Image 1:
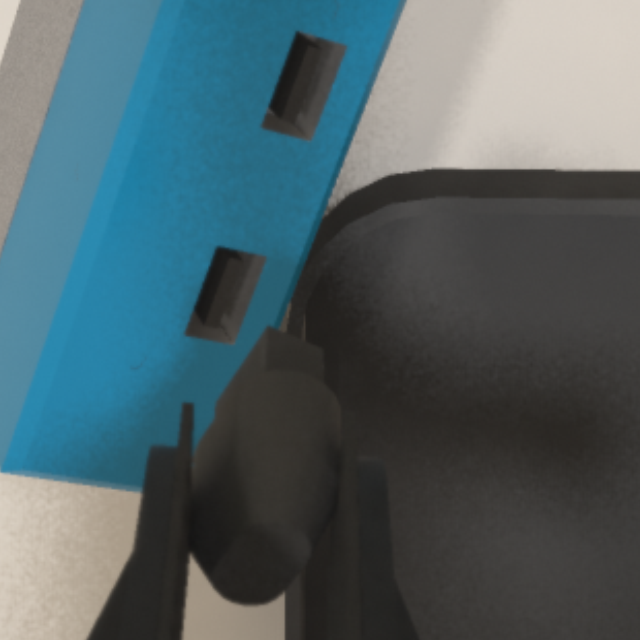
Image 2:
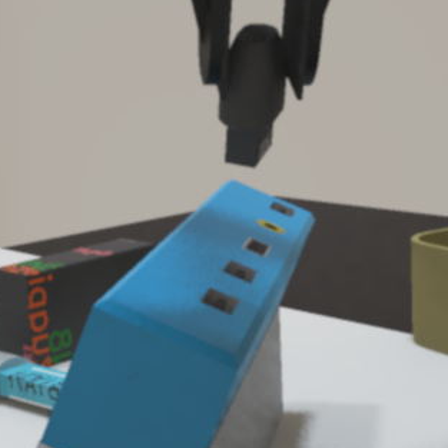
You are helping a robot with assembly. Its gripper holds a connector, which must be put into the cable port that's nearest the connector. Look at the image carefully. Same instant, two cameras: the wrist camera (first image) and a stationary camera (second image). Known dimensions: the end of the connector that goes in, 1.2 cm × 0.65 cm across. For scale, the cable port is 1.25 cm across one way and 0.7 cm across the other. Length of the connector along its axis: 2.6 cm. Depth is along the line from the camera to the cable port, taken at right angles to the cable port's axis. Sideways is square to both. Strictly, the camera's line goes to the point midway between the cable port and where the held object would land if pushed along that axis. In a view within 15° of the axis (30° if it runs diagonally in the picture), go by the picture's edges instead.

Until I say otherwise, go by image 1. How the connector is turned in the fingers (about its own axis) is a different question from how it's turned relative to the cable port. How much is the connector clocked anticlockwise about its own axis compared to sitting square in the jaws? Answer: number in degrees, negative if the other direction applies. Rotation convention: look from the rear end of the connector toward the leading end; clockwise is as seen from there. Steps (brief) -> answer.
Across its leading end, its midline runs from (241, 363) to (296, 386)
Square in the fingers, that would run from (237, 373) to (299, 376)
So it's rolled about 25° clockwise
=> -25
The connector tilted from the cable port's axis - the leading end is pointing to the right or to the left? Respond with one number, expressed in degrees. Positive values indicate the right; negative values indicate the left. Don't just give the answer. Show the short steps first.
Leading end at (268, 374)
20 mm back along its center line: (262, 514)
If it were straight, that would be at (339, 476)
The difference has a component of 84.8 px to the left
At about 10.8 px/mm, that's 84.8 / 10.8 = 7.9 mm
Its rear end leans asin(7.9 / 20) = 23° that way, so its leading end points to the right
=> 23
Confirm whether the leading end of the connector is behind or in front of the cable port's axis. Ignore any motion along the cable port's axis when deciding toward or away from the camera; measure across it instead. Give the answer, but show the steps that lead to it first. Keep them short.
Image 1: leading end at (268, 374), cable port at (225, 296)
Image 2: leading end at (248, 154), cable port at (220, 300)
Let g be the gap along the axis, d the offset away from image 1's camera, and s the offset to the right in image 1
s ≈ -1.1 mm
In image 1 it looks 9.3 mm out along the axis: 0.52 g + 0.85 d = 9.3
In image 2 it looks 29.8 mm out along the axis: 0.96 g - 0.19 d + 0.21 s = 29.8
Solving: g = 29.8 mm, d = -7.3 mm
=> in front
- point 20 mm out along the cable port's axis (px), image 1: (278, 371)
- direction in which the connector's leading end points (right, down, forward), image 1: [0.03, -0.56, 0.83]
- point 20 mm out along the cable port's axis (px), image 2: (256, 213)
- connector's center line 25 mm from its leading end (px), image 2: (256, 38)
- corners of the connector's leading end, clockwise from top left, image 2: (241, 140), (271, 145), (255, 168), (224, 163)
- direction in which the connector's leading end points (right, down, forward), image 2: [-0.05, 0.88, 0.47]
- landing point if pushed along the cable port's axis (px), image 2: (195, 284)
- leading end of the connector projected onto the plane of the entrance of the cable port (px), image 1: (188, 259)
